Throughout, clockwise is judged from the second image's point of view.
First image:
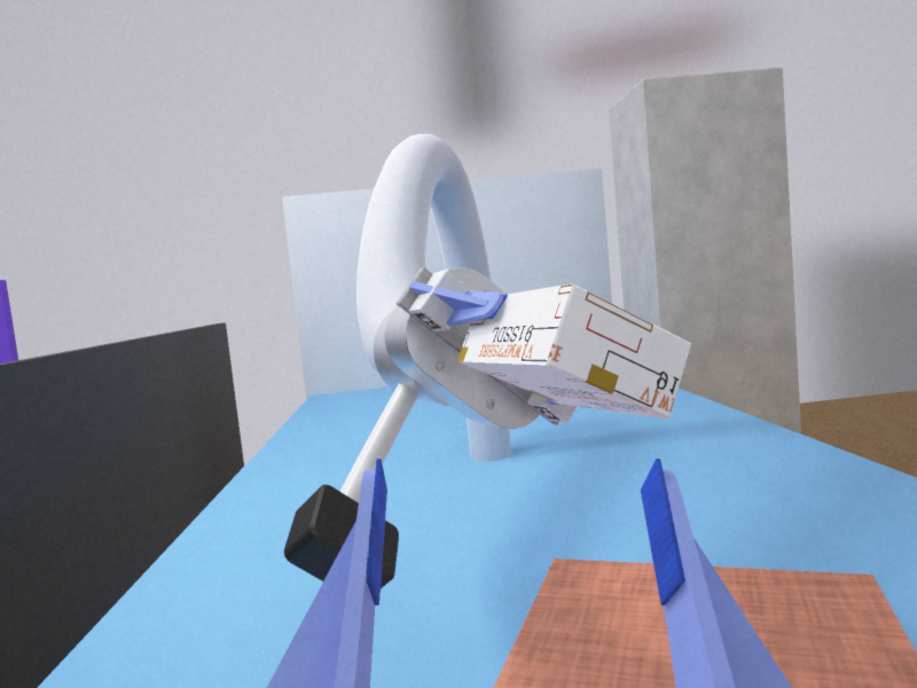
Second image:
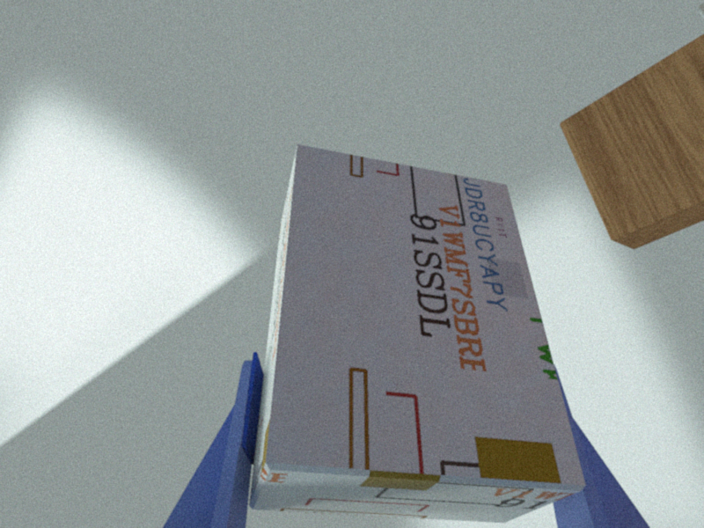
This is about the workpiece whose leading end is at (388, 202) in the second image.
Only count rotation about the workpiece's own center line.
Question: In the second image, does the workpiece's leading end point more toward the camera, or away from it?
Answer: away

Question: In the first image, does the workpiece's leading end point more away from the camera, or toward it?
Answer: toward

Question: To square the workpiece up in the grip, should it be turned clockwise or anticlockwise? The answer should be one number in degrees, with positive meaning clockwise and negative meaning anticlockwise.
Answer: -14
